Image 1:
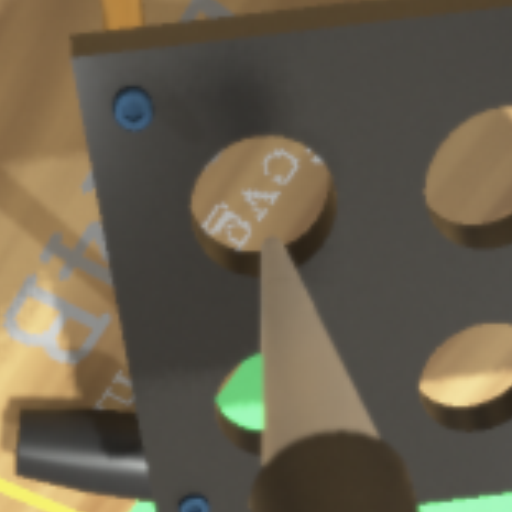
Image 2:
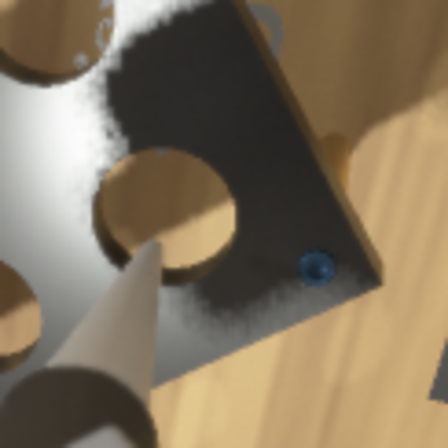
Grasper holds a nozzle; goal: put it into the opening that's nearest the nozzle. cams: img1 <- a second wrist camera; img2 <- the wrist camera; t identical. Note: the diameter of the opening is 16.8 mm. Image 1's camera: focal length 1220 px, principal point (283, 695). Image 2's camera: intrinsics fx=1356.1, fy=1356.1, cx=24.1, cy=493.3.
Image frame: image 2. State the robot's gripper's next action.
It's lined up and straight, so slide it straight in.
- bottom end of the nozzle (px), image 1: (272, 246)
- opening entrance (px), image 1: (264, 209)
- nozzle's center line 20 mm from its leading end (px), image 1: (296, 350)
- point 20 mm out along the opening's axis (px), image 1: (286, 305)
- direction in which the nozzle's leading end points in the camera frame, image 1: [-0.13, -0.75, 0.65]
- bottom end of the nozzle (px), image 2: (153, 249)
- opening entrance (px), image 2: (162, 219)
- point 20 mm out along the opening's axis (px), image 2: (134, 289)
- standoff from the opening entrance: 0.0086 m
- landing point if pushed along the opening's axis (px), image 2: (164, 221)
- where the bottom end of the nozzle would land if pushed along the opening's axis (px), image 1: (263, 207)
